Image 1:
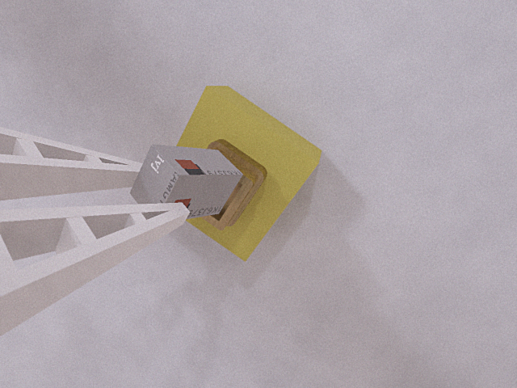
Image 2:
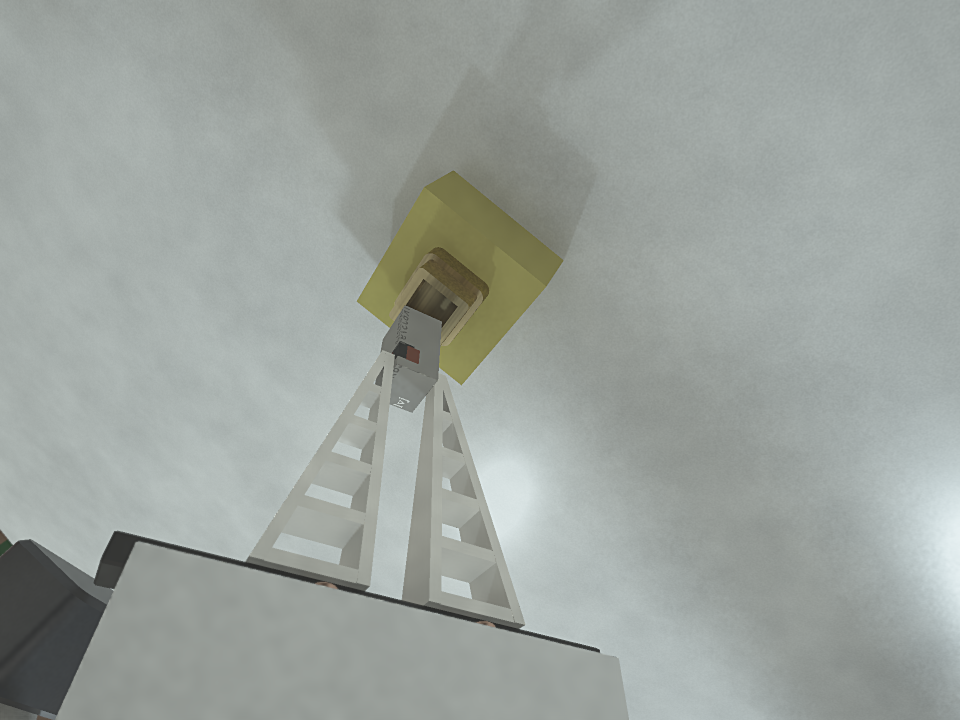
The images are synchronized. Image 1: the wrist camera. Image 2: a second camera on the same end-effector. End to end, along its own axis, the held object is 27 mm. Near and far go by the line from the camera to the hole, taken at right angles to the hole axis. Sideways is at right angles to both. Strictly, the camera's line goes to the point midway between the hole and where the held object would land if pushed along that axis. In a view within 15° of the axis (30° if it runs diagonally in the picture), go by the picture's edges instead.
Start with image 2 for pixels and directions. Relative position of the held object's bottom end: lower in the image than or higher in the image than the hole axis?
lower

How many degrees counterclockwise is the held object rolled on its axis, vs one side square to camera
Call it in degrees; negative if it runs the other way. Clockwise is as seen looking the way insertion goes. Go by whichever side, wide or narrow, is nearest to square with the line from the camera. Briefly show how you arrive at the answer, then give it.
Across its tip, its midline runs from (393, 322) to (429, 338)
Square to the camera, that would run from (391, 327) to (431, 332)
So it's rolled about 21° clockwise
Final answer: -21

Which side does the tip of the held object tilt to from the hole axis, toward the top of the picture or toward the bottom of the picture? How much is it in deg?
up, 24 degrees

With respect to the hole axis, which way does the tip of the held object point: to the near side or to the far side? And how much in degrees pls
far side, 3 degrees

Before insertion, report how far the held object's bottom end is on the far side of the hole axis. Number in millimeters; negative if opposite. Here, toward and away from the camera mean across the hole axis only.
6.6

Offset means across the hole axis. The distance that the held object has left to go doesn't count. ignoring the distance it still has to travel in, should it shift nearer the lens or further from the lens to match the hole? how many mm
nearer the lens, 6.6 mm
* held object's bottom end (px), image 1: (218, 182)
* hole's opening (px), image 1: (214, 192)
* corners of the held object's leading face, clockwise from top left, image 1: (218, 150), (243, 174), (219, 213), (196, 188)
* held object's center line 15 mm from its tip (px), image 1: (185, 183)
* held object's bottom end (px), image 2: (411, 330)
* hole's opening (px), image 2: (427, 311)
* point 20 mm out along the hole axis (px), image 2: (400, 338)
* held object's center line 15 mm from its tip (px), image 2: (408, 362)
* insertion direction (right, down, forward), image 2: [0.35, -0.48, 0.80]
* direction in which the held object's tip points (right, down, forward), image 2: [0.00, -0.70, 0.72]
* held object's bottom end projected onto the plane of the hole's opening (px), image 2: (417, 324)
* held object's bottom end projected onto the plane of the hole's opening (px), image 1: (223, 178)

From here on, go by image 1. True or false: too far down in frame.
False

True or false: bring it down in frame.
True
